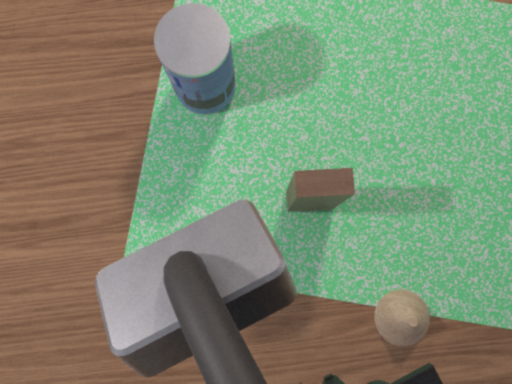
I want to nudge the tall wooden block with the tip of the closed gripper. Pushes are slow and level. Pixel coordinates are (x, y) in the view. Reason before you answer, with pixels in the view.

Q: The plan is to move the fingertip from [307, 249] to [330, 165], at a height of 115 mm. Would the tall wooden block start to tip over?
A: Center of mass: [316, 192]
The push is 115 mm up, and the edge of the base is 13 mm past the center of mass.
Tipping takes table friction over about 0.1, and most tables have more.
Answer: Yes
